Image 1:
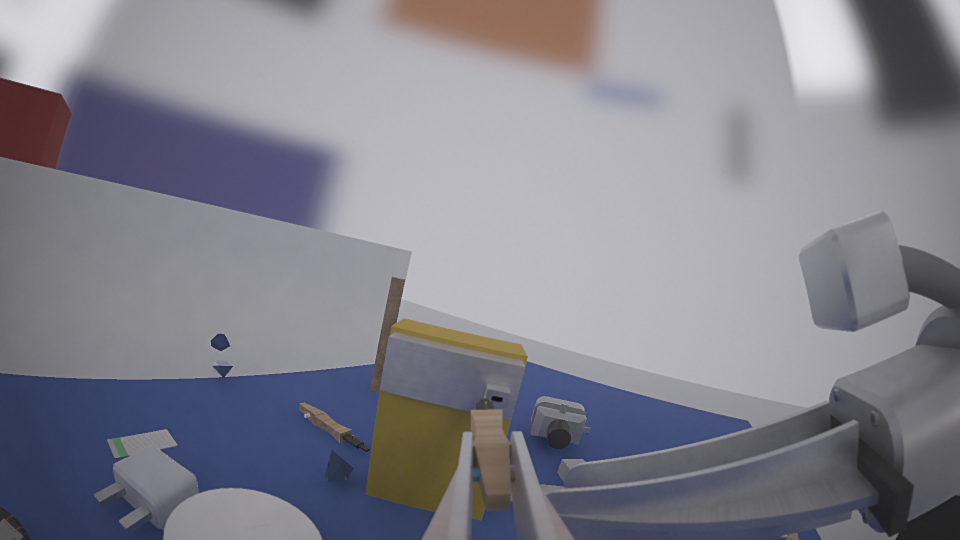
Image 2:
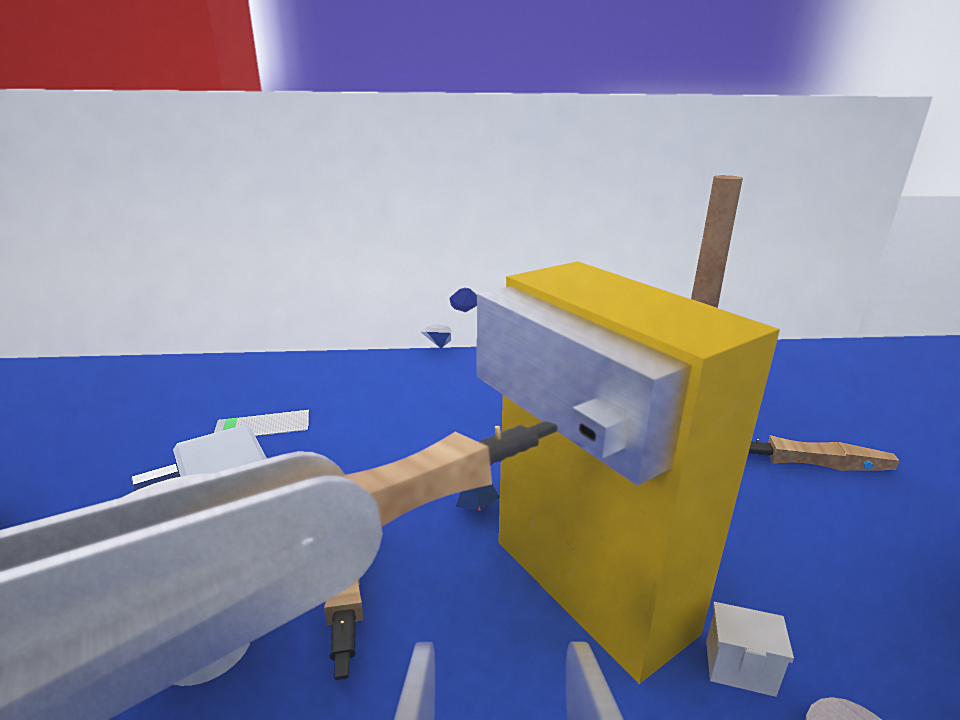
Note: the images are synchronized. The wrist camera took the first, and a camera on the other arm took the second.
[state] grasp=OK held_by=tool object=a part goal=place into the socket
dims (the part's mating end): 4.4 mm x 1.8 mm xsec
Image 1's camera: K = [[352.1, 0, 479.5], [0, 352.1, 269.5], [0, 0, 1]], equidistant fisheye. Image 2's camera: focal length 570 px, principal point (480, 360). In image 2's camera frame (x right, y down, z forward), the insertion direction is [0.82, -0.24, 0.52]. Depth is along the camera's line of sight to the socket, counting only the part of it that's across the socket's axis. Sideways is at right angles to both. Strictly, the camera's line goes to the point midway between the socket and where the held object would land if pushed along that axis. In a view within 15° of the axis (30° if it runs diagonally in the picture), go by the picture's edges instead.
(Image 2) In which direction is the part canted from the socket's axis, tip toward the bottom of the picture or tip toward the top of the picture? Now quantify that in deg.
down, 0.1°
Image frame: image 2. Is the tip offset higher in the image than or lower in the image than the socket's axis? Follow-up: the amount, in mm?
higher, 5 mm
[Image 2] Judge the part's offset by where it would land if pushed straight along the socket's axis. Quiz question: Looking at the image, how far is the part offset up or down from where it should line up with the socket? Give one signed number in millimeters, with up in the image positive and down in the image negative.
+5 mm
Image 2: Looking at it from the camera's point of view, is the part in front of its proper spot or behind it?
behind
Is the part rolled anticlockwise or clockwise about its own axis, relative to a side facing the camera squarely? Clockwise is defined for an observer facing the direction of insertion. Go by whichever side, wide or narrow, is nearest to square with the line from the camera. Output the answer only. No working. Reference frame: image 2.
clockwise
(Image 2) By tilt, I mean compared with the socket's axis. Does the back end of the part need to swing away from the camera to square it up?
Yes
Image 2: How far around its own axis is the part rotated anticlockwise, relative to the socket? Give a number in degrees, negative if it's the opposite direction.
12.5
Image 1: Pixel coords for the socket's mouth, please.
(497, 399)
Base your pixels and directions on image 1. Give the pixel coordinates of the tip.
(484, 400)
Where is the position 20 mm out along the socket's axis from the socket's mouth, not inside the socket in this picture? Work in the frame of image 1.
(499, 415)
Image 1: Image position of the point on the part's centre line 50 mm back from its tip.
(491, 451)
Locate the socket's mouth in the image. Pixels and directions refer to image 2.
(587, 432)
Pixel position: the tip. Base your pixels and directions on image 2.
(551, 425)
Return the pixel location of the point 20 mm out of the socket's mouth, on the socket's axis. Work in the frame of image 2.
(520, 460)
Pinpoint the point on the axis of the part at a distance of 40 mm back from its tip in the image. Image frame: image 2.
(405, 484)
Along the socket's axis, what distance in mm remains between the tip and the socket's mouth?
5 mm
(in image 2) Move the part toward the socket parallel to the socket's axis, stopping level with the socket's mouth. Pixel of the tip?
(568, 419)
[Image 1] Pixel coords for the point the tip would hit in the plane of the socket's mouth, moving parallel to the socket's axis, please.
(483, 395)
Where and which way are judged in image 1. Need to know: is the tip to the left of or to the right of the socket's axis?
left
